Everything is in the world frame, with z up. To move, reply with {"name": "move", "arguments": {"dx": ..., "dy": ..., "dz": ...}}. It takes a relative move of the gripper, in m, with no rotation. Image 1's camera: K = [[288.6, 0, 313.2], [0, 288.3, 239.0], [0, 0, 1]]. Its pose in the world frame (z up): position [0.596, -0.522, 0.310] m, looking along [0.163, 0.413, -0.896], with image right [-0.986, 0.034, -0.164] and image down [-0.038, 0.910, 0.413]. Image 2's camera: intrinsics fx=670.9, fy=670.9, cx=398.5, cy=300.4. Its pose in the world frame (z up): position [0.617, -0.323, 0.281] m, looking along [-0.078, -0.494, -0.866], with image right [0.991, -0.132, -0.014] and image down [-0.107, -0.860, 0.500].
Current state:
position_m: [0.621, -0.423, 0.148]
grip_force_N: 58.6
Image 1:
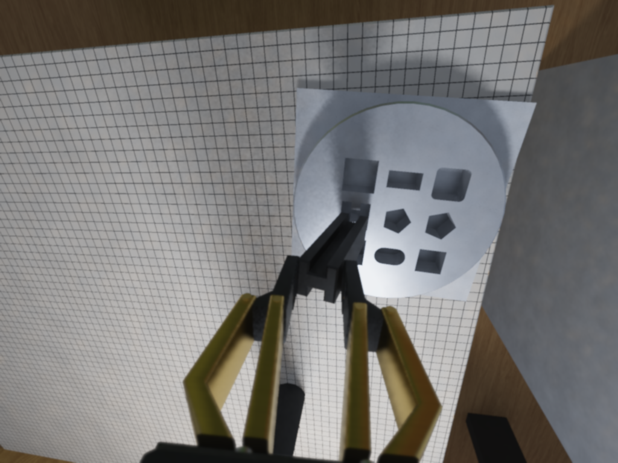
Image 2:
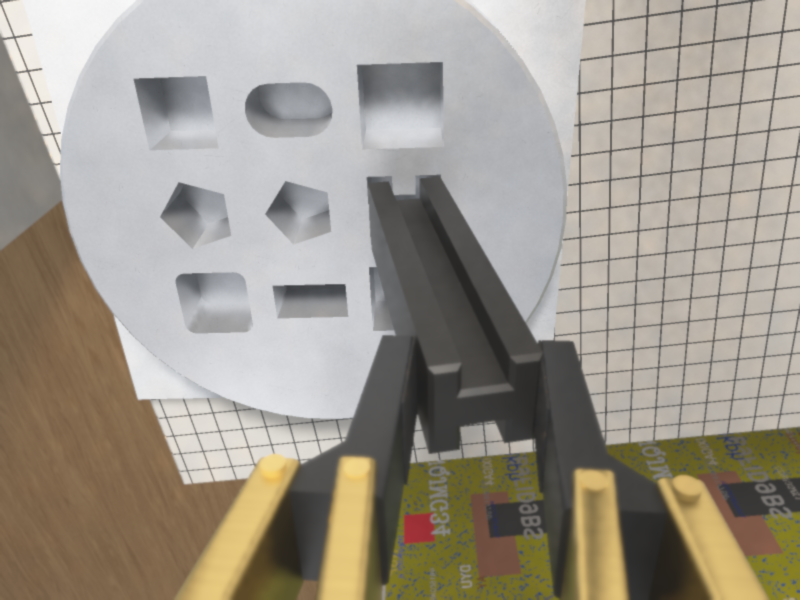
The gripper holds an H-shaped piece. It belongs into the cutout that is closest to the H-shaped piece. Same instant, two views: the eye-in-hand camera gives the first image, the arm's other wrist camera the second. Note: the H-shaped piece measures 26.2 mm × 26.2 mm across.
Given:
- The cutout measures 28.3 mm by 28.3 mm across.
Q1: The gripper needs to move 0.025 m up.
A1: {"name": "move", "arguments": {"dx": 0.000, "dy": 0.000, "dz": 0.025}}
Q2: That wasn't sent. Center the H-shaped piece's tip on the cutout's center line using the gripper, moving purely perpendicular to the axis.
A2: {"name": "move", "arguments": {"dx": -0.001, "dy": -0.006, "dz": 0.000}}
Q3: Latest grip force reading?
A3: 58.6 N
